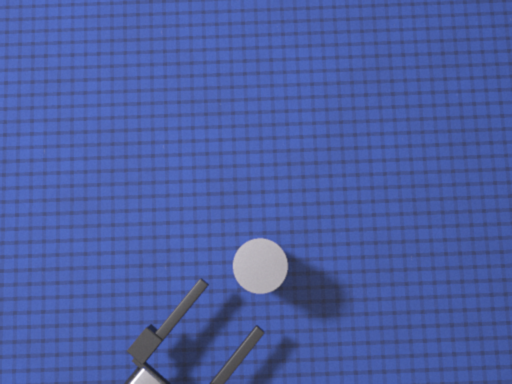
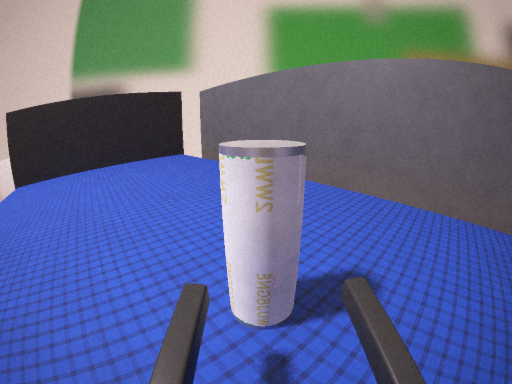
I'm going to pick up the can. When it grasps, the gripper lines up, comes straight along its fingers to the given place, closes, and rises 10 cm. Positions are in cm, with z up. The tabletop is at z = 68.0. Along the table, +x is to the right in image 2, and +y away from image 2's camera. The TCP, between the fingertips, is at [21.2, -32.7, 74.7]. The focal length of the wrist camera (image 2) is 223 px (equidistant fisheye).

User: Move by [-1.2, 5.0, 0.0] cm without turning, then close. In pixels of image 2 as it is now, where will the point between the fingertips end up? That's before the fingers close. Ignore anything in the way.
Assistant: [253, 243]

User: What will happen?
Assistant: It's held firmly, and lifts cleanly.
